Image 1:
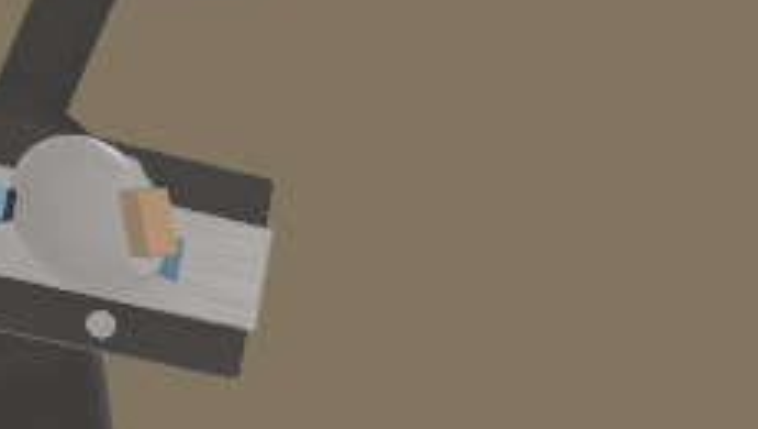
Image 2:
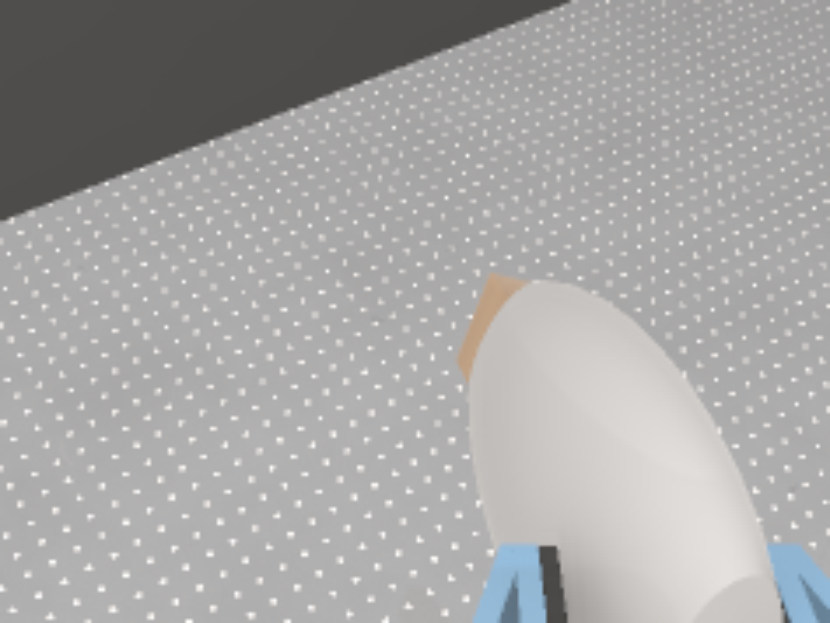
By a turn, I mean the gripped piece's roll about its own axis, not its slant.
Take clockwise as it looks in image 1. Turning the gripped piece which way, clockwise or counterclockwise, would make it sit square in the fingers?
Clockwise
